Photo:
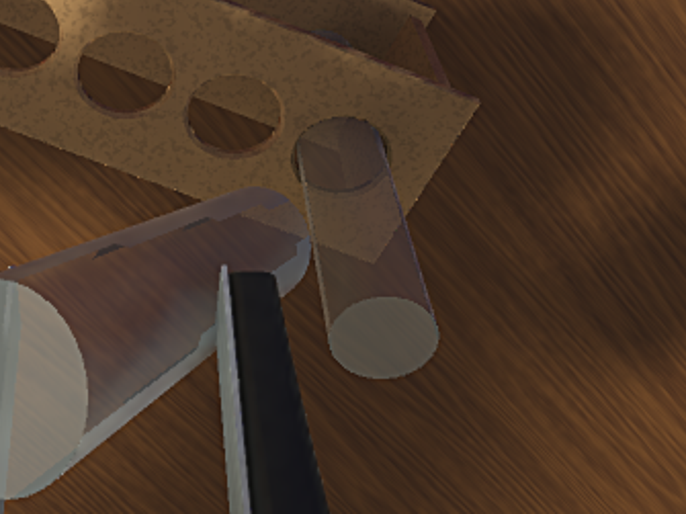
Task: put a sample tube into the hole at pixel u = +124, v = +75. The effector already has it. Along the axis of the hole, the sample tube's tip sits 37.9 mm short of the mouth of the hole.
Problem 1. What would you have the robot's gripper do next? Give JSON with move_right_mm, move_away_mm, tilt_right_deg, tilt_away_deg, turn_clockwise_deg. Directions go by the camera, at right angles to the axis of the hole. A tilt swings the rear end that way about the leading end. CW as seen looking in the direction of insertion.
{"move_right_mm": -24.0, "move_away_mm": -6.7, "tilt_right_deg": 20, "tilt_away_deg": 33, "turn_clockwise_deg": 0}

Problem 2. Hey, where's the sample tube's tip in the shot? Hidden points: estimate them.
[259, 241]

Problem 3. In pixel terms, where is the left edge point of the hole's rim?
[77, 75]

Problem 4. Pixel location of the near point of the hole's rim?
[123, 34]

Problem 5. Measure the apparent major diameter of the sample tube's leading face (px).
103

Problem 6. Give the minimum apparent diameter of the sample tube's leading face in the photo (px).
91

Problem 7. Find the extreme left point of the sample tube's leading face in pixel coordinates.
[213, 237]

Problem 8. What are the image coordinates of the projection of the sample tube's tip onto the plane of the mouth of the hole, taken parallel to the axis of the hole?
[246, 105]
